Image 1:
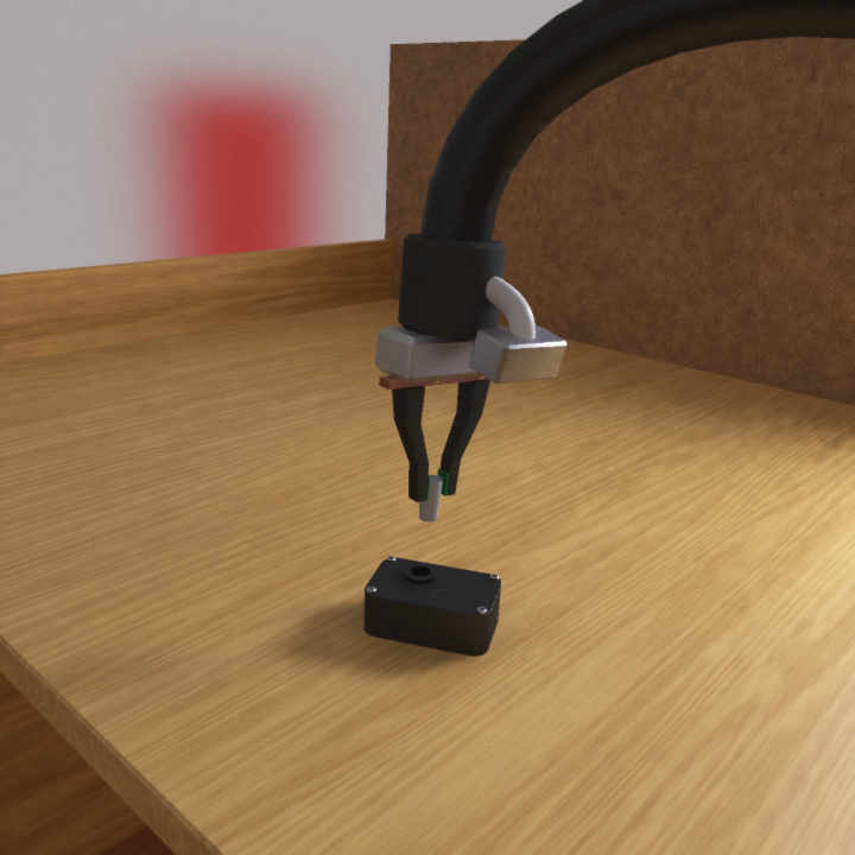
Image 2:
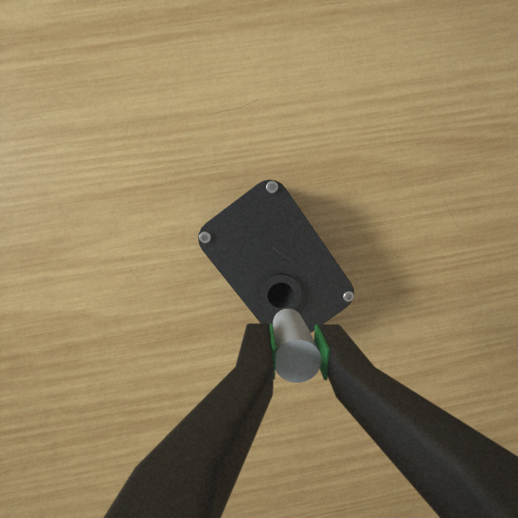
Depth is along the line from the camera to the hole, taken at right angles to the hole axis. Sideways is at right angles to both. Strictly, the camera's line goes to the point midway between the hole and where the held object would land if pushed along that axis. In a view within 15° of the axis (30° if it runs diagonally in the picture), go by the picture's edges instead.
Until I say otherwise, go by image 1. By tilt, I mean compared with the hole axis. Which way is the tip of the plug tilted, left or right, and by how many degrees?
Left, 2 degrees
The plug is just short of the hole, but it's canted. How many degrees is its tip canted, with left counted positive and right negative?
+2°
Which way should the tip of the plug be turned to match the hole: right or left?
Right
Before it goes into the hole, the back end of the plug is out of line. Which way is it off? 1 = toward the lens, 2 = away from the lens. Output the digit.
2
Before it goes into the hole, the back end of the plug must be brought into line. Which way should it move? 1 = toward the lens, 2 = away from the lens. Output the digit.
1
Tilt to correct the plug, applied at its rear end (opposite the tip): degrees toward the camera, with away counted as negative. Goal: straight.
3°
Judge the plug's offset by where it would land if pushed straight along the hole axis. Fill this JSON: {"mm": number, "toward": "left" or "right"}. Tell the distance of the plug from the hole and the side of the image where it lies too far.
{"mm": 3, "toward": "right"}
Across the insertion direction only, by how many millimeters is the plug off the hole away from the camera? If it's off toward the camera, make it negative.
+1 mm
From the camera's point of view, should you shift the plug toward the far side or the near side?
The near side
